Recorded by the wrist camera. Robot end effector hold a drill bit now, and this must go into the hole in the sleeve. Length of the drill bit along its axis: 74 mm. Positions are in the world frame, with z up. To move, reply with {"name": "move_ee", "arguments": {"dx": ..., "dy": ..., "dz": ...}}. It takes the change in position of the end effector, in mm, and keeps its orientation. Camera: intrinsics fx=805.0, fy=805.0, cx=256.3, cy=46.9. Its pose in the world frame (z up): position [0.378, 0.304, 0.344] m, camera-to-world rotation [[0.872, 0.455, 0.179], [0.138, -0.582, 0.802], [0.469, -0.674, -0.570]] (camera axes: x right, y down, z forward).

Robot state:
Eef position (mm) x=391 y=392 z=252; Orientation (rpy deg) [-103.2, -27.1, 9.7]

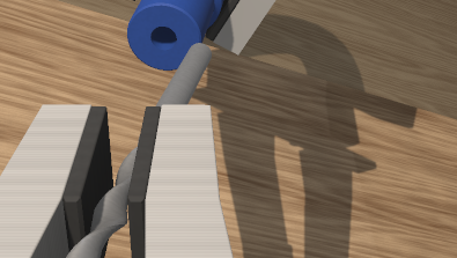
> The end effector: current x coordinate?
391 mm
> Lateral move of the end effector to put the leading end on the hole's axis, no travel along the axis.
{"name": "move_ee", "arguments": {"dx": -8, "dy": 0, "dz": -3}}
